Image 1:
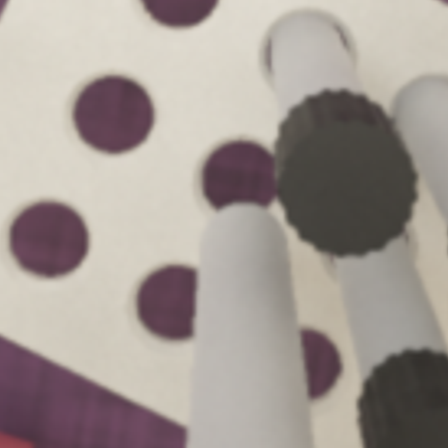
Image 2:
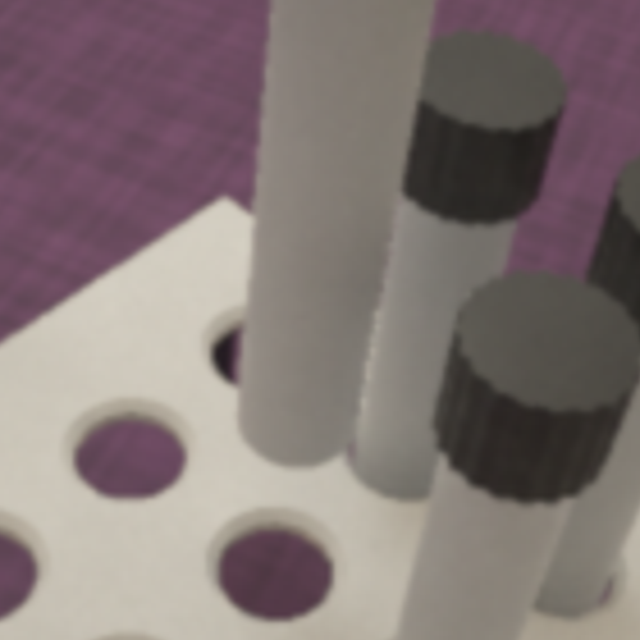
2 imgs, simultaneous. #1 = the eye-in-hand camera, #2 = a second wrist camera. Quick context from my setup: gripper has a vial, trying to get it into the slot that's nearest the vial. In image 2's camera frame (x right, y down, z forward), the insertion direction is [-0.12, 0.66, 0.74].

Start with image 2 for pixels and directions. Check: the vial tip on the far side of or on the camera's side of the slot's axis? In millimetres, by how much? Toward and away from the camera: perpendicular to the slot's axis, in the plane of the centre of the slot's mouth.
1 mm to the far side

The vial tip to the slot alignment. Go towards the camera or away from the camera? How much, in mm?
1 mm towards

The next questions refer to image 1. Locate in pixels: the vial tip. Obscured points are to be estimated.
(243, 243)

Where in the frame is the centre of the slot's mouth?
(241, 183)

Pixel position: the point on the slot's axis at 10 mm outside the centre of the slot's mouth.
(242, 208)

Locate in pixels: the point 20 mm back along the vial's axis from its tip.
(246, 316)

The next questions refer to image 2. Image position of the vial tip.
(296, 426)

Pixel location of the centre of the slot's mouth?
(276, 564)

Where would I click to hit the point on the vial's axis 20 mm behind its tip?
(315, 284)

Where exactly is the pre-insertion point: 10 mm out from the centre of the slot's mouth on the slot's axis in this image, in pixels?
(283, 511)

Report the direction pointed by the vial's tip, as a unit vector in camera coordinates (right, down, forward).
[-0.12, 0.67, 0.73]

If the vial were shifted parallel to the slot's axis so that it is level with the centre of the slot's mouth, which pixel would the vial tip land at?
(278, 560)

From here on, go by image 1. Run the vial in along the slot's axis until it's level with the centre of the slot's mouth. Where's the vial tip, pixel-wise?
(241, 179)
